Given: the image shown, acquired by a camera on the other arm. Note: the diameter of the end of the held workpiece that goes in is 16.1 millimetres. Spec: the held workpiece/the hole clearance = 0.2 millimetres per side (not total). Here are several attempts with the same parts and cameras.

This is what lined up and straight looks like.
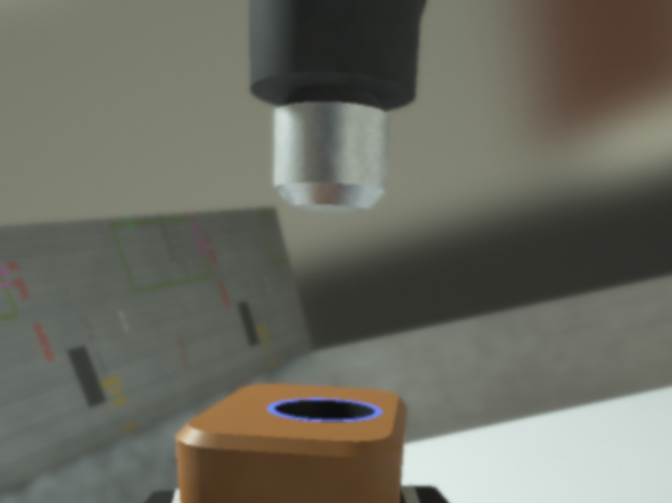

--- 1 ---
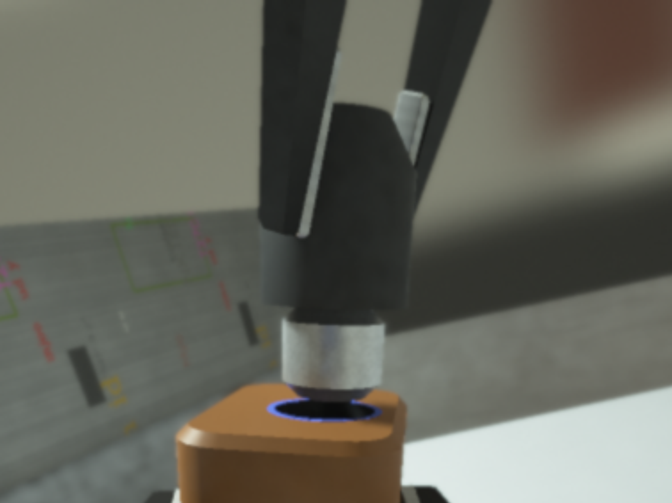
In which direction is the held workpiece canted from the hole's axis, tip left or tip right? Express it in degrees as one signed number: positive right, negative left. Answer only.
0
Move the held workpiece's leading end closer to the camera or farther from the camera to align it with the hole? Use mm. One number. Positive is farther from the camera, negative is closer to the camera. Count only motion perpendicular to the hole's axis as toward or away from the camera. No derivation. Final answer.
-1.5
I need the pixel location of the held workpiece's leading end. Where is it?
[331, 395]
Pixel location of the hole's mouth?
[324, 409]
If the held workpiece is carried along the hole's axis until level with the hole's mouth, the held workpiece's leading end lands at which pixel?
[331, 407]

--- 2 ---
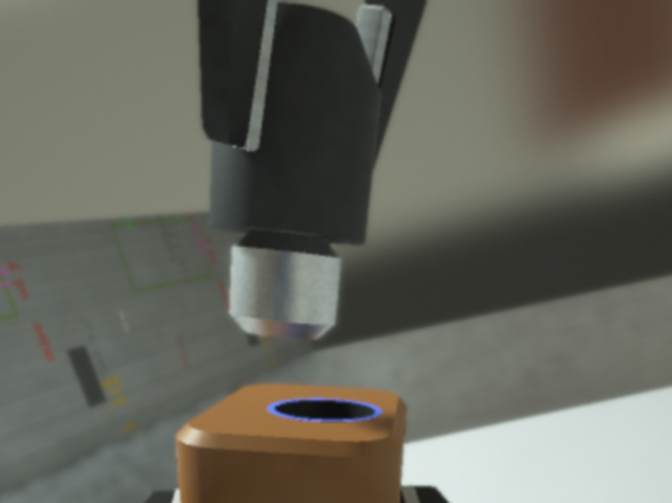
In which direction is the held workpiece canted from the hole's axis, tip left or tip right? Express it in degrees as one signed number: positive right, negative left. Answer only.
-4
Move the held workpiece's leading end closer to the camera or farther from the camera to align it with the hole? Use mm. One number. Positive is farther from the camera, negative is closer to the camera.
1.1
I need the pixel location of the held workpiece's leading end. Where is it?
[281, 334]
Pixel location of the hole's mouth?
[324, 409]
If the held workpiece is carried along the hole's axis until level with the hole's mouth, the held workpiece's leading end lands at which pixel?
[281, 409]
